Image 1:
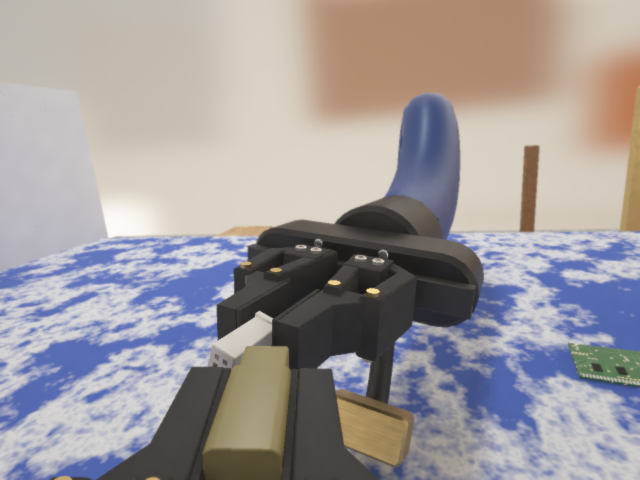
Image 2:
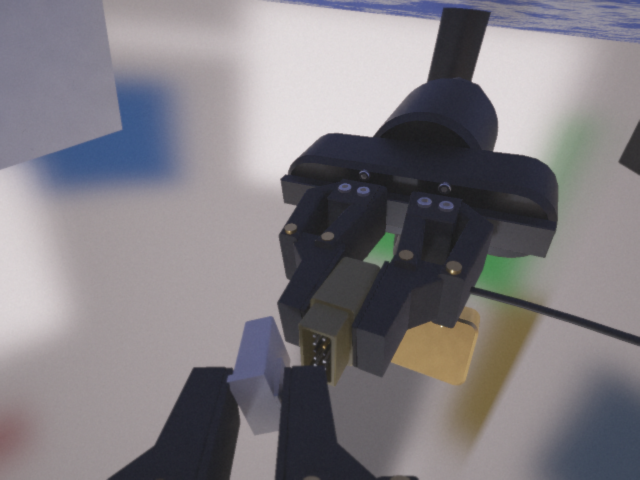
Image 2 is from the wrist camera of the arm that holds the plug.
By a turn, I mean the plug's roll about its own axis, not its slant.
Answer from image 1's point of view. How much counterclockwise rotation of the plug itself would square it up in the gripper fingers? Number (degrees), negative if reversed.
+15
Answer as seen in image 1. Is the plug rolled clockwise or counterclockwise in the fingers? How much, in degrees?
Clockwise, 15°
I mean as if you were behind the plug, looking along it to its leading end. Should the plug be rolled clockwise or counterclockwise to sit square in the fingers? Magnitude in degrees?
Clockwise, 15°
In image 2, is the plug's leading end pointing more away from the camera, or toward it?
Away
